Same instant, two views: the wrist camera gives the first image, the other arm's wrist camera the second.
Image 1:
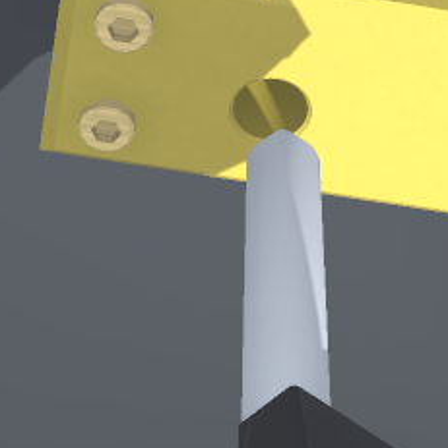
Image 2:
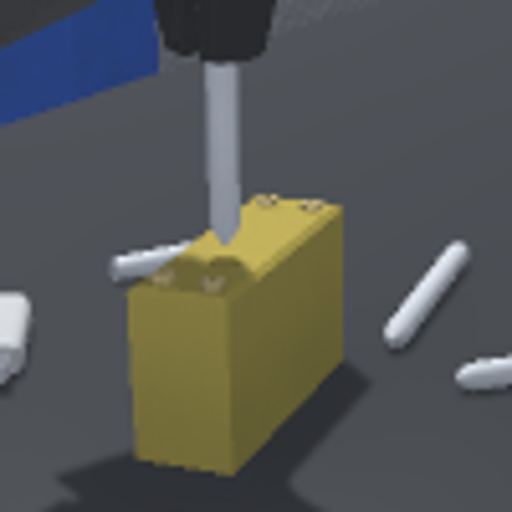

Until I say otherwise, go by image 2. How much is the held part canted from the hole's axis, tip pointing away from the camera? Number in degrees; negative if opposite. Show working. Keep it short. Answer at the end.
If it were straight, the held part would be seen about 71° from end-on
It's seen about 71° from end-on
Its rear end leans 71 - 71 = 0°
=> 0

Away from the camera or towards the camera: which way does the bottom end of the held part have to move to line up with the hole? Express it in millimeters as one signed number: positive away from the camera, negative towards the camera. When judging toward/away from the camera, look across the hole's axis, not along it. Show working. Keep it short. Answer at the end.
Image 2: tip at [225, 243], hole at [224, 261]
Image 1: tip at [282, 138], hole at [270, 111]
Let g be the gap along the axis, d the offset away from image 2's camera, and s the offset to the right in image 2
s ≈ 0.4 mm
In image 2 it looks 3.7 mm out along the axis: 0.94 g + 0.33 d = 3.7
In image 1 it looks 1.0 mm across the axis (right is positive): 0.97 d + 0.23 s = 1.0
Solving: g = 3.6 mm, d = 0.9 mm
=> -0.9

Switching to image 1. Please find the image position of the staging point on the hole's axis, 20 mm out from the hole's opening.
[270, 267]

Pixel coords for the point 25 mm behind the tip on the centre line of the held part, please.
[285, 350]

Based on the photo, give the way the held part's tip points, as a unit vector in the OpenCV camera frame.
[0.02, -0.58, 0.81]

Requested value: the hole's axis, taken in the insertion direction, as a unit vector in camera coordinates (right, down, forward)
[0.02, -0.58, 0.81]

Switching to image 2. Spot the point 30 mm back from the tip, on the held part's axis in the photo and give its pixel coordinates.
[221, 95]

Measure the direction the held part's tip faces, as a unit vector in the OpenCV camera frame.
[-0.01, 0.94, 0.33]

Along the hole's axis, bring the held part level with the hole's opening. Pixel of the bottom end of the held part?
[226, 260]

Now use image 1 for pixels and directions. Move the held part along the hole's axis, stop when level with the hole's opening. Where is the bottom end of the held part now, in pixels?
[282, 113]
